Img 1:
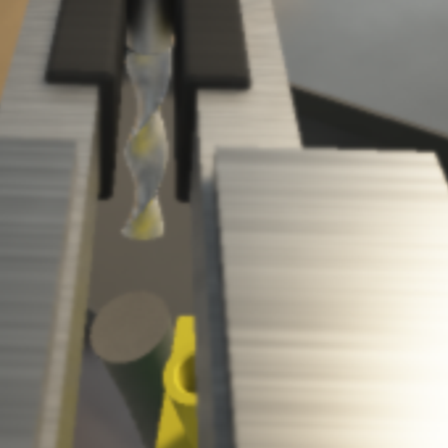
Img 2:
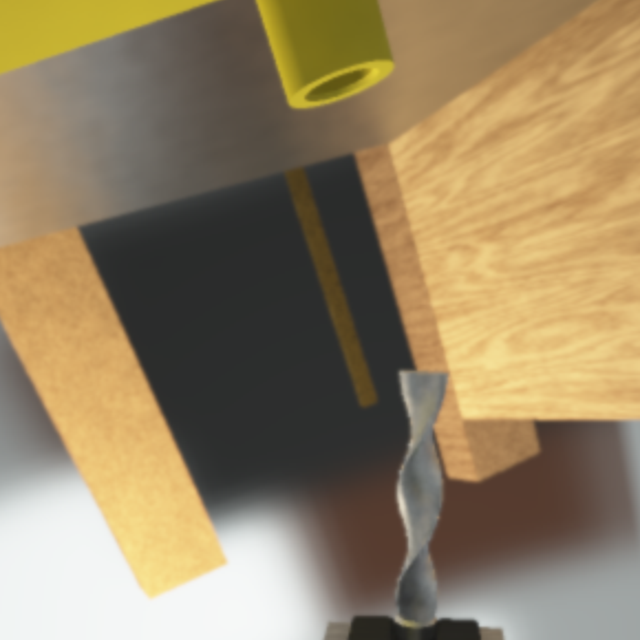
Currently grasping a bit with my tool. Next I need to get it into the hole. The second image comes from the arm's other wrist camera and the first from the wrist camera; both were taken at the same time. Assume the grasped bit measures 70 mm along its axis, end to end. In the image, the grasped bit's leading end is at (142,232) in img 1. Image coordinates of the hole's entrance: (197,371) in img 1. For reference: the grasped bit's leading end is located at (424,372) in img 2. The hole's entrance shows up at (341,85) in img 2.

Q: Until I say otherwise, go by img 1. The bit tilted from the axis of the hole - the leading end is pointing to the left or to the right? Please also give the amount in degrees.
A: left, 17.9°

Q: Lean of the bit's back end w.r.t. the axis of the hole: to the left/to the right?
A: right

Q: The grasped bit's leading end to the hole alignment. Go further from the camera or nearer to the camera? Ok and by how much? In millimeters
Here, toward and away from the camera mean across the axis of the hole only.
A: nearer, 2 mm

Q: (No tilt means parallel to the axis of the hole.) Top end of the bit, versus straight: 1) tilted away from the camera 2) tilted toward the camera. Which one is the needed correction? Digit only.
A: 1

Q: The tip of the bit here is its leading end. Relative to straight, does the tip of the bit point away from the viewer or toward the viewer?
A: away
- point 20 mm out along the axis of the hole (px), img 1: (167,298)
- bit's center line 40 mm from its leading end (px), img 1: (149,36)
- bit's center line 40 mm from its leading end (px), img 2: (415,623)
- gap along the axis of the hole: 34 mm
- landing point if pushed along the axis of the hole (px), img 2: (343,88)
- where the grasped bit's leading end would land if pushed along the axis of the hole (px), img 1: (197,362)

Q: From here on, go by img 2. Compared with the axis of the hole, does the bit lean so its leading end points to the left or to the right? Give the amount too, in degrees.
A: right, 18.9°
